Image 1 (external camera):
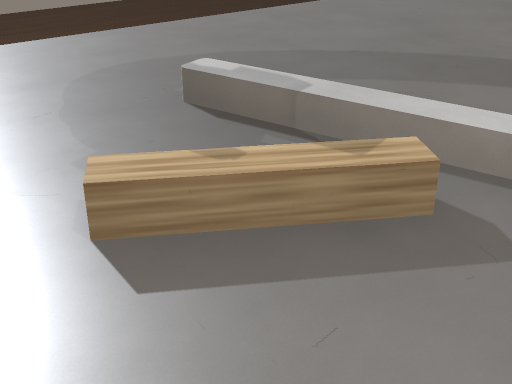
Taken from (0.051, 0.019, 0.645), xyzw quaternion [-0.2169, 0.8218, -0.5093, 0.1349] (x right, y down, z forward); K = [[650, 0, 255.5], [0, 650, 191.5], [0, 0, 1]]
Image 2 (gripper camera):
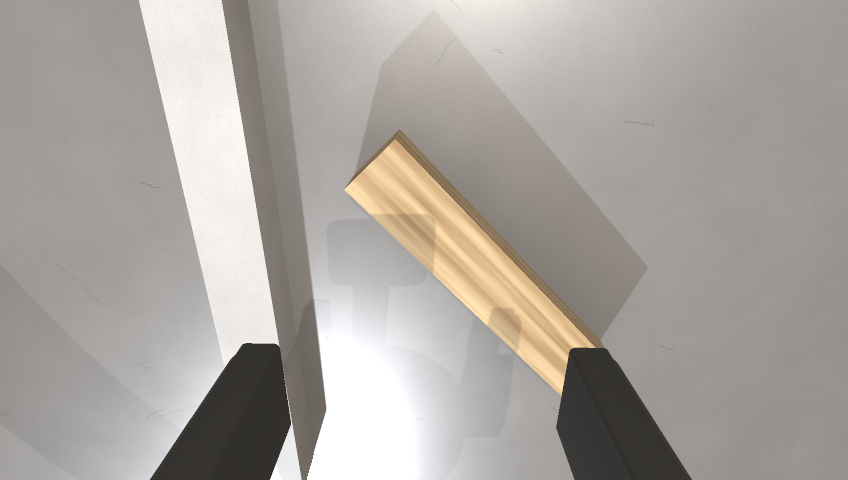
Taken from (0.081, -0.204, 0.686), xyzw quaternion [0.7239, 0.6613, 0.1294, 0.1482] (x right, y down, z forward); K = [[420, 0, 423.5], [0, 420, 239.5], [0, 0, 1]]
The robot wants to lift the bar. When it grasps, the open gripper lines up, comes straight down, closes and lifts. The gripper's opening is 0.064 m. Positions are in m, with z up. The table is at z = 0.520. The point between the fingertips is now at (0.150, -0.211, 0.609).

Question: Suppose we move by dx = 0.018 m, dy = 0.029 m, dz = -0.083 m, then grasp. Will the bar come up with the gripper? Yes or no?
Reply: Yes

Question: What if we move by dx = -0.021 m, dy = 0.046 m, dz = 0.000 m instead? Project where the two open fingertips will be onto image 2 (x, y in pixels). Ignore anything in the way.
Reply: (479, 290) and (787, 294)
